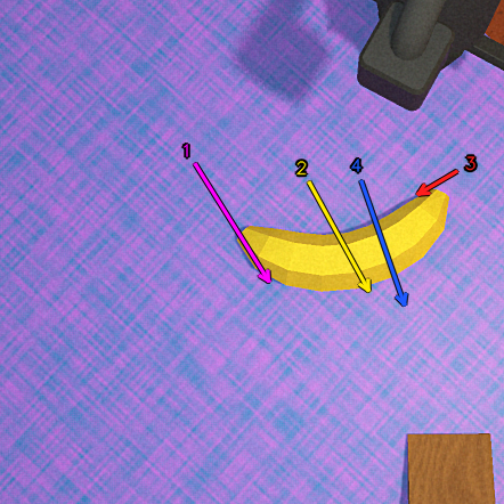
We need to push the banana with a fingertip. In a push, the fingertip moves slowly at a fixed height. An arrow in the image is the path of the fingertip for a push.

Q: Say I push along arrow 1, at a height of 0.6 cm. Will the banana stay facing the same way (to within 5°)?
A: No
